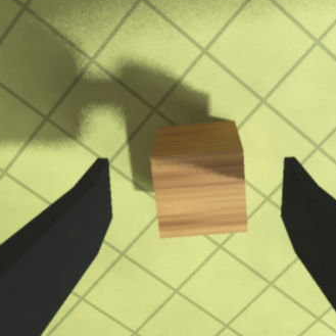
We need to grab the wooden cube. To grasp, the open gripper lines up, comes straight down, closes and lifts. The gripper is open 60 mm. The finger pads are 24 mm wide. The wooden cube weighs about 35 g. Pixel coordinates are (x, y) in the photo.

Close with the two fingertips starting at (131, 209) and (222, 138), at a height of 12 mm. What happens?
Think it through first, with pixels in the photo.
Way in: a finger hits the wooden cube at (218, 151).
Answer: A finger hits the wooden cube on the way in.
